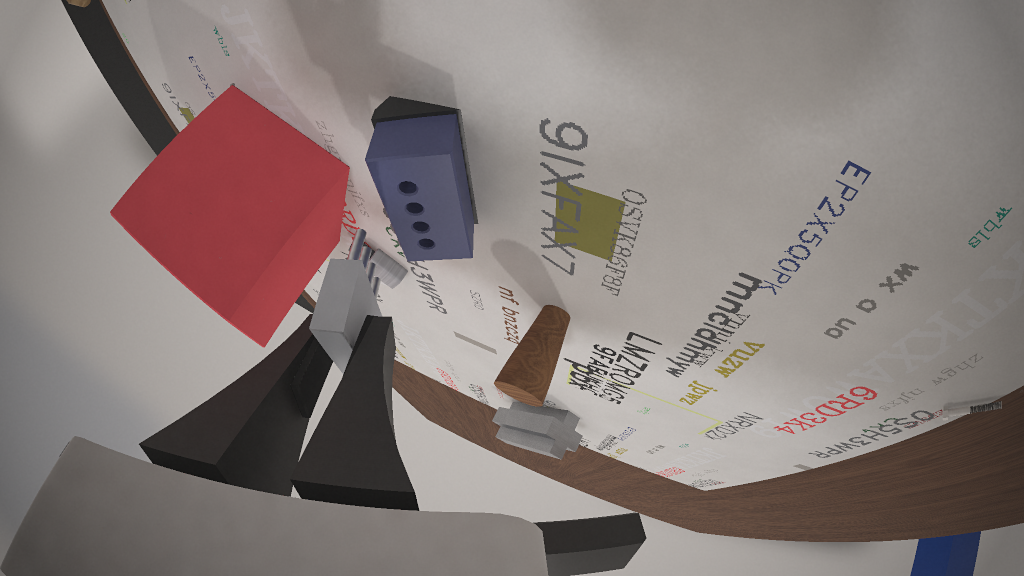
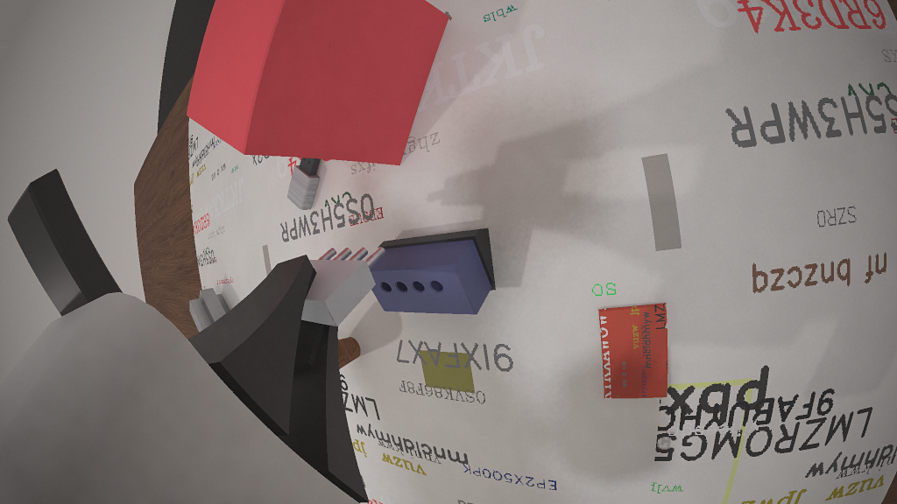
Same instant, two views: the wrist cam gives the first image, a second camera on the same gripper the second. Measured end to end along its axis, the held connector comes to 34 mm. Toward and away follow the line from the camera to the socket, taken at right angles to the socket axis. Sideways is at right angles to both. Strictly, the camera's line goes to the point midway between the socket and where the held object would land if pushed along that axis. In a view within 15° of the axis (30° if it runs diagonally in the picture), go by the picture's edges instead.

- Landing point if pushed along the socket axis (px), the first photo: [370, 251]
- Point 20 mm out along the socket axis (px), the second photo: [379, 325]
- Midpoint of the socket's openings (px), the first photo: [417, 218]
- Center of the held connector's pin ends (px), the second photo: [356, 251]
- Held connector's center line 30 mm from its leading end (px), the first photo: [347, 345]
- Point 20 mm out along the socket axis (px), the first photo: [409, 281]
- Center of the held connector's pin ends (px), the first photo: [369, 257]
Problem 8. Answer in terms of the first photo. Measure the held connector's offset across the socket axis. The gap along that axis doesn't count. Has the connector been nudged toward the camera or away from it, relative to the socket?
Away from it
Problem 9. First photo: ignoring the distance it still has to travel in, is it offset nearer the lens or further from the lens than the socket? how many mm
further from the lens, 20 mm
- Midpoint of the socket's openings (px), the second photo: [409, 287]
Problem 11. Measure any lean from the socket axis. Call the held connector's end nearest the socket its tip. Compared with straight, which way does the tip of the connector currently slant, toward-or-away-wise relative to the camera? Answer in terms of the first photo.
Away from the camera
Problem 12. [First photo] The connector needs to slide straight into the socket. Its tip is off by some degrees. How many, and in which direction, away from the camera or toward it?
2 degrees, away from the camera.
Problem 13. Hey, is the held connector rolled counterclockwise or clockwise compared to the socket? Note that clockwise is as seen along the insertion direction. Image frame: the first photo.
Clockwise
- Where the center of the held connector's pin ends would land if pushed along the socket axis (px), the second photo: [359, 247]
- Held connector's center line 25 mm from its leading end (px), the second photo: [312, 291]
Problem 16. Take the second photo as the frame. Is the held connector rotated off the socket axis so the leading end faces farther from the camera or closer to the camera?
Farther
